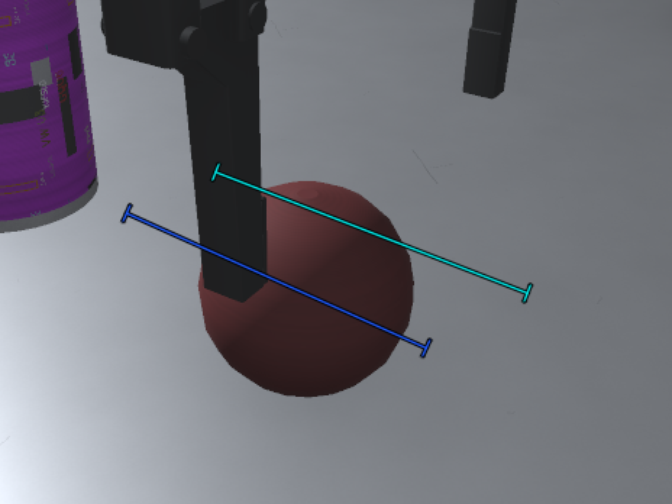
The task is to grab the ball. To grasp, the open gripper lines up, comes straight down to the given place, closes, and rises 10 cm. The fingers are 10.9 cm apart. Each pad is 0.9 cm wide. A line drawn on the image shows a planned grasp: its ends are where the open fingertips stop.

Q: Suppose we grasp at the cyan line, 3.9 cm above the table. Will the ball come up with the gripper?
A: No.
